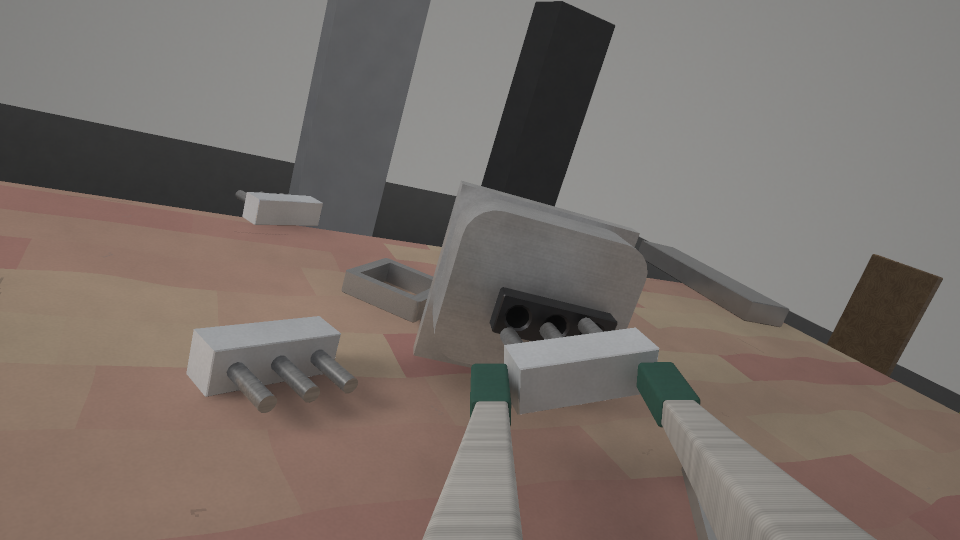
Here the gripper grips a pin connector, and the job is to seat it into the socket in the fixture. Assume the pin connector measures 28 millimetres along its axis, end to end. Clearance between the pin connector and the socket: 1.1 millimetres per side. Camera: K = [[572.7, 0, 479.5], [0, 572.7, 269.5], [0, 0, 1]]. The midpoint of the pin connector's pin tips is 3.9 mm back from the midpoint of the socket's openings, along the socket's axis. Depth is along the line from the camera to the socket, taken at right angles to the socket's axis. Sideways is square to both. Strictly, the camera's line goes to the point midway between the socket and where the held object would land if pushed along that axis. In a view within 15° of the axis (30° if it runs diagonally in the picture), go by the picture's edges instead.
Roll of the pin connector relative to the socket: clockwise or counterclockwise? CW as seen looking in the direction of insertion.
counterclockwise

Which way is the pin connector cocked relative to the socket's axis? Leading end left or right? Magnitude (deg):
left, 6°

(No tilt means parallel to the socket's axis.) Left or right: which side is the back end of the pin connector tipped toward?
Right

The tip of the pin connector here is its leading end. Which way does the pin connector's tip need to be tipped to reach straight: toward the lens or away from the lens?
Away from the lens, by 7°.

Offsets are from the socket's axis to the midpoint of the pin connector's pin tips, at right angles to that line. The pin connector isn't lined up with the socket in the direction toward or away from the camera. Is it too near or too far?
Too near

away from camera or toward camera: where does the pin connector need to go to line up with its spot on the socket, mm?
away from camera, 3 mm

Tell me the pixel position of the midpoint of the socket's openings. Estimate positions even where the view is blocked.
[555, 327]

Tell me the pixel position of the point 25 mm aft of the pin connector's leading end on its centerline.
[584, 374]

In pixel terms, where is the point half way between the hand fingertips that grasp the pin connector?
[572, 375]

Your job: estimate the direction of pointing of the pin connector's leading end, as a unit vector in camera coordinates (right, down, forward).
[-0.27, -0.36, 0.90]

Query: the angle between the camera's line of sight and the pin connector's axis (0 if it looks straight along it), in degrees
35°

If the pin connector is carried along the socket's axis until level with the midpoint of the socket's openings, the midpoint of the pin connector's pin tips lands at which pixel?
[544, 324]
